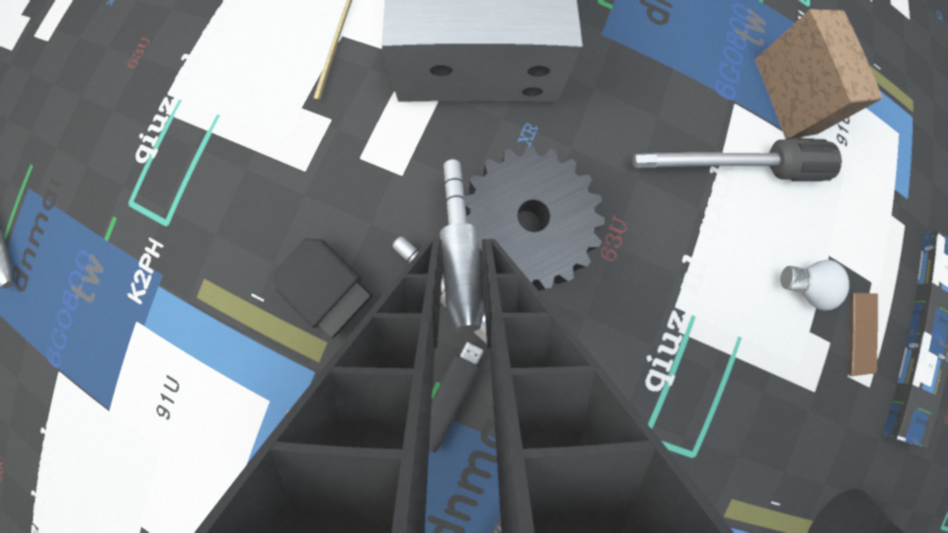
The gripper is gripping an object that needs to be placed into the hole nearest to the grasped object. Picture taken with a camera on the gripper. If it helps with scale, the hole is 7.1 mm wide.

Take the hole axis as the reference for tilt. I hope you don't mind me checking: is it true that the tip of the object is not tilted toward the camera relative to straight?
Yes
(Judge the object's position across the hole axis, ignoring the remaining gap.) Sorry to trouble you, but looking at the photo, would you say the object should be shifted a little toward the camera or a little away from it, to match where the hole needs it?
toward
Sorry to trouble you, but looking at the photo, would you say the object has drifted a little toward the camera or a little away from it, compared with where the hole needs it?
away
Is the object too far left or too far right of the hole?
right
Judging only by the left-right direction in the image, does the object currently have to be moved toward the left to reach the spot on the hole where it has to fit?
Yes
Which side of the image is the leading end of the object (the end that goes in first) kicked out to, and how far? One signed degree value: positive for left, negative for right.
4°
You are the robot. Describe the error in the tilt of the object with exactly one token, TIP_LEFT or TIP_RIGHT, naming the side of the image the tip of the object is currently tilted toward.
TIP_LEFT
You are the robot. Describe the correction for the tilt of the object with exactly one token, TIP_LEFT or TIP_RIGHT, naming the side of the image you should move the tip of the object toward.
TIP_RIGHT
